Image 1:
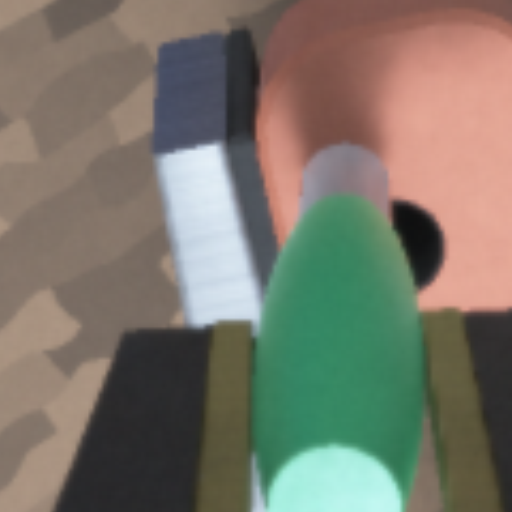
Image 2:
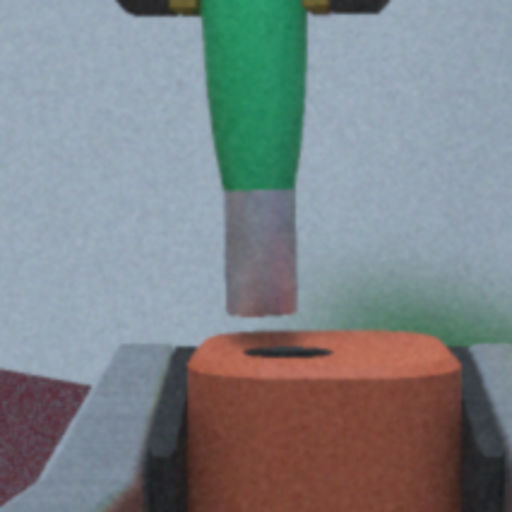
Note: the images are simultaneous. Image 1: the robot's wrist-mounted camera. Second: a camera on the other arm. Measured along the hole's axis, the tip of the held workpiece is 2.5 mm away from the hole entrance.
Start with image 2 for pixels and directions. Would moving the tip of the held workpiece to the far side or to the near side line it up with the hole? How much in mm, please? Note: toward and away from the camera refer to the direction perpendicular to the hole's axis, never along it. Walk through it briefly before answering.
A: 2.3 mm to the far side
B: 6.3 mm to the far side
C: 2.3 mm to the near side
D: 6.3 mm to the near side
Image 2: tip at (262, 313), hole at (288, 352)
Image 1: tip at (345, 185), hole at (394, 248)
Let g be the gap along the axis, d the offset away from image 2's camera, and s the offset to the right in image 2
s ≈ -2.2 mm
In image 2 it looks 3.3 mm out along the axis: 0.99 g + 0.13 d = 3.3
In image 1 it looks -4.7 mm out along the axis: 0.36 g - 0.93 d - 0.11 s = -4.7
Solving: g = 2.5 mm, d = 6.3 mm
=> D
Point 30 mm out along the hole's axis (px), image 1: (417, 442)
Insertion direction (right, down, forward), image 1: [0.00, -0.12, 0.99]
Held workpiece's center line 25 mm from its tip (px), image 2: (254, 28)
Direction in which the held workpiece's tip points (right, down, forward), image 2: [0.03, 1.00, -0.08]
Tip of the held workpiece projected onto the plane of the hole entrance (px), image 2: (262, 342)
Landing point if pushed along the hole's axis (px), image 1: (344, 173)
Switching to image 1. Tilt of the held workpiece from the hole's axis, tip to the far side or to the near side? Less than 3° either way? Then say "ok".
ok
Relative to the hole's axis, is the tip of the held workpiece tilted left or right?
Right
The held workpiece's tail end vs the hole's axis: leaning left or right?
Left
